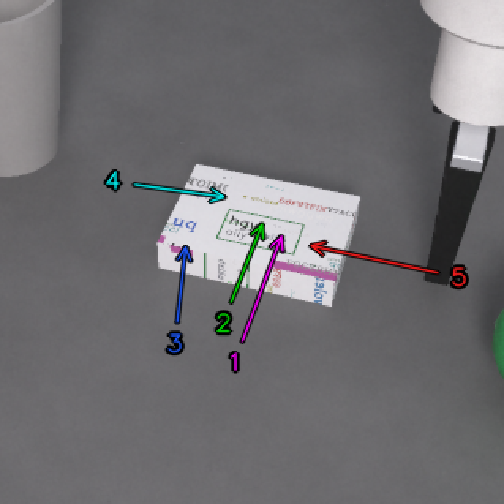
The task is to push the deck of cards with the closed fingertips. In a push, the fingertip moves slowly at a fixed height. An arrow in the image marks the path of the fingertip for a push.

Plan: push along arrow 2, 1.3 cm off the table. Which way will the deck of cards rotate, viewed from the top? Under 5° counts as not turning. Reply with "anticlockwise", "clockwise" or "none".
none
